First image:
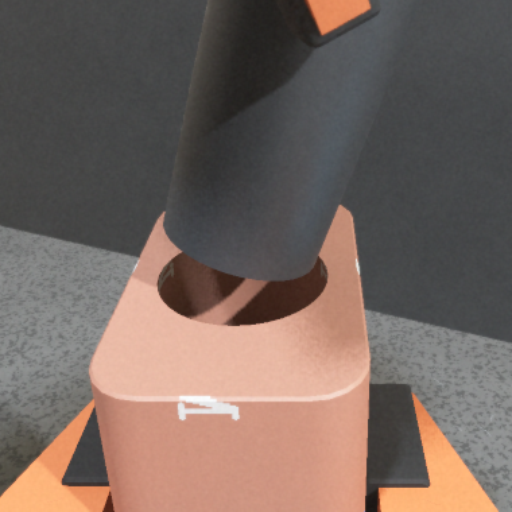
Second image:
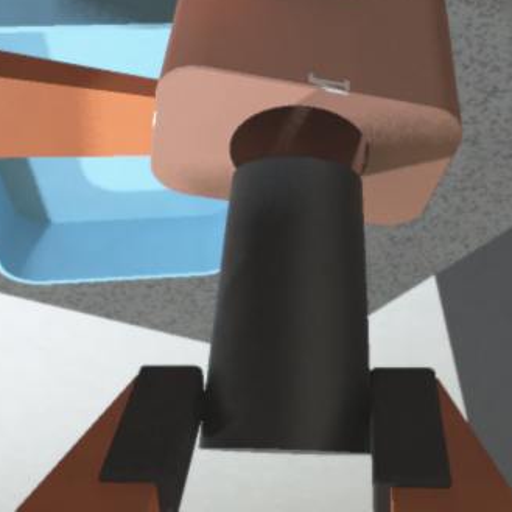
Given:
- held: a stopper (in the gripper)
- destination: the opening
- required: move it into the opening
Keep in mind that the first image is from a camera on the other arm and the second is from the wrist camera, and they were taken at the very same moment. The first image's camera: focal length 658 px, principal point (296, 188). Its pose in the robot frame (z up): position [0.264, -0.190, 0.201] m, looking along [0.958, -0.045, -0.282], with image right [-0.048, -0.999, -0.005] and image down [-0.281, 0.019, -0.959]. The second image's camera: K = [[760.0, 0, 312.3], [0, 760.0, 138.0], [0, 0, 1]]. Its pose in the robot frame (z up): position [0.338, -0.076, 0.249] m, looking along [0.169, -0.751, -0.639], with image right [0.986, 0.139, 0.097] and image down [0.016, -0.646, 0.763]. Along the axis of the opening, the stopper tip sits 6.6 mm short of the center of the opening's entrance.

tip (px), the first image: (240, 238)
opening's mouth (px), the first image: (243, 275)
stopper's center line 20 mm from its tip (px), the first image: (277, 115)
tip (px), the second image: (297, 181)
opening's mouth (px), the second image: (299, 154)
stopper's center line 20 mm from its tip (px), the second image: (292, 290)
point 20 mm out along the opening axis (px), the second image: (294, 242)
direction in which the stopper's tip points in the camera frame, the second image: [0.03, -0.91, 0.40]
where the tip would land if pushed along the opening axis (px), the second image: (298, 154)
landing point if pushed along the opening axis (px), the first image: (243, 275)
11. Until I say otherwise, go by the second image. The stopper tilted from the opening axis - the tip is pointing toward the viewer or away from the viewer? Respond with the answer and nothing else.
toward
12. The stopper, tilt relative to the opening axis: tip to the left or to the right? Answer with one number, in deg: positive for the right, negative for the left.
-1.0
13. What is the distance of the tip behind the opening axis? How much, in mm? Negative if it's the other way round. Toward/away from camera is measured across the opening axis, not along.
0.0
